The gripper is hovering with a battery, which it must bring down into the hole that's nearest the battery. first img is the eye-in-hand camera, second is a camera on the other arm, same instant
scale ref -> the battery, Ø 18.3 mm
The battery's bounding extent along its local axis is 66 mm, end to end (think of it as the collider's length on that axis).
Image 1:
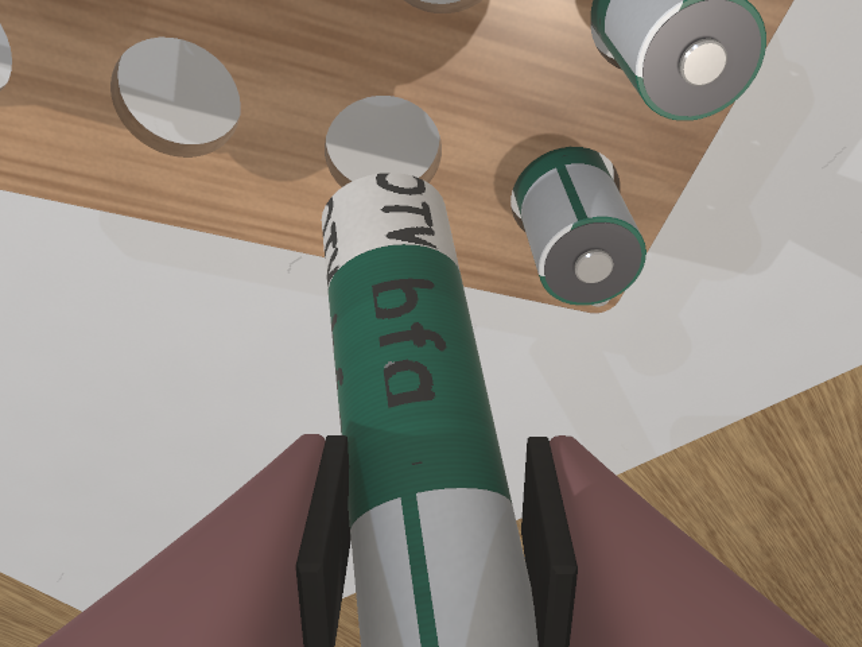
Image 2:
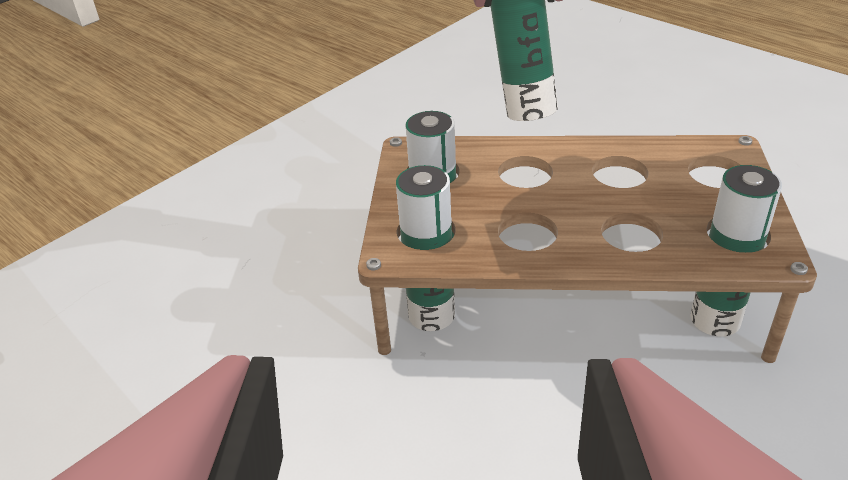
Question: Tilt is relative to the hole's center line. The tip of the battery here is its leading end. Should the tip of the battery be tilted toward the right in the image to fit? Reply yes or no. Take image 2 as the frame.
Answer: no

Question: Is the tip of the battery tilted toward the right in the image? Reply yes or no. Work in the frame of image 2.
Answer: yes

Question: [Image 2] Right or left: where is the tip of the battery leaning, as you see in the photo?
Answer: right

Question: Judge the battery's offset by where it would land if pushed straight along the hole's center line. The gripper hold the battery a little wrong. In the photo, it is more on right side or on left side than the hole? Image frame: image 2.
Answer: Right side

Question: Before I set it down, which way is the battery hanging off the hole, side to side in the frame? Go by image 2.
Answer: Right

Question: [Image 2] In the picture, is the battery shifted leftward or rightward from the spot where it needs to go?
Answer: It's shifted rightward.

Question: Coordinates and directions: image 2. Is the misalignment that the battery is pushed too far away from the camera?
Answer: No

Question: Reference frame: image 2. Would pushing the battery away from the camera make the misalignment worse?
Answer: No

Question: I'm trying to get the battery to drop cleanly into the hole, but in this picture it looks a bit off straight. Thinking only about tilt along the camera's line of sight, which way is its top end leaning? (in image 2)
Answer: Away from the camera

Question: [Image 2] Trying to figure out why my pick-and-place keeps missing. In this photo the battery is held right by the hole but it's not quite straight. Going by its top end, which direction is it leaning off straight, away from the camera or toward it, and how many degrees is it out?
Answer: Away from the camera, 12°
